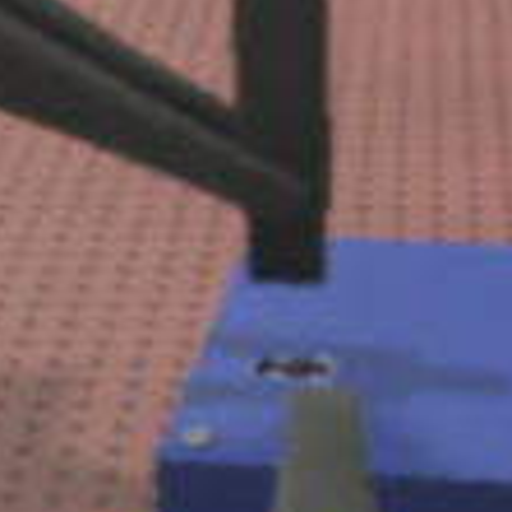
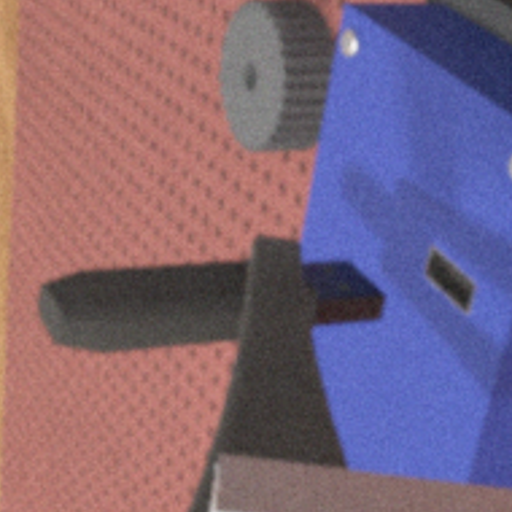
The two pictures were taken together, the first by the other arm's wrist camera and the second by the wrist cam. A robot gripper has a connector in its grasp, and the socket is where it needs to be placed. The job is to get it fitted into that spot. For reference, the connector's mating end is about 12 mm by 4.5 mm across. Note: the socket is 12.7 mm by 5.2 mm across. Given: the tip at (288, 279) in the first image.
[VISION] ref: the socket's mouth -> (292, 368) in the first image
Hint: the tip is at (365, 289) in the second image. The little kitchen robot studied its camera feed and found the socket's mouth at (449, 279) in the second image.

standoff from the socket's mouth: 15.7 mm

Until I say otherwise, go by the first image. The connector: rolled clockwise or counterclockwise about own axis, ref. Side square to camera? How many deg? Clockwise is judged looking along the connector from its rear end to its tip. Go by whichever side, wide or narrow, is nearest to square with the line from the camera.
Can't tell exactly from this view: somewhere between 14.0 degrees clockwise and 15.0 degrees counterclockwise. I'd look again from closer, or from another side.
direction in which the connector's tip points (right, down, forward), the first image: [0.04, 0.84, 0.54]
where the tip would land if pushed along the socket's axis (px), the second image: (450, 280)

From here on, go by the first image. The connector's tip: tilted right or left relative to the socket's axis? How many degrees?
right, 0.3 degrees
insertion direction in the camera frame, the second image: [0.90, -0.07, 0.43]
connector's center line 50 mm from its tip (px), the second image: (51, 314)
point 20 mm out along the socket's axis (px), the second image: (340, 290)

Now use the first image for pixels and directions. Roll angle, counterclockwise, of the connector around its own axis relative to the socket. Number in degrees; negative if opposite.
1.3

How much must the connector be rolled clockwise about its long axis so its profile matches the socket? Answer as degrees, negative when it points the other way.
1.3
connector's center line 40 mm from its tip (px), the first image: (280, 30)
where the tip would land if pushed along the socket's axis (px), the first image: (290, 368)
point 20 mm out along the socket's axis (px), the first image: (289, 254)
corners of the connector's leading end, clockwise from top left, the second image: (349, 258), (388, 295), (382, 321), (343, 283)

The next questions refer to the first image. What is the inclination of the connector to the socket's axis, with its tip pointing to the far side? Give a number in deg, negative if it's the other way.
1.2

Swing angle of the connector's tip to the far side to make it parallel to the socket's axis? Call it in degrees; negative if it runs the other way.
-1.2
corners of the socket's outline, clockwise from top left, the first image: (256, 358), (333, 363), (328, 378), (250, 374)

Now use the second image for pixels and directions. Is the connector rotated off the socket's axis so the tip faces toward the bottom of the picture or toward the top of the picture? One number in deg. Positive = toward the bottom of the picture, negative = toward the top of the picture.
1.0
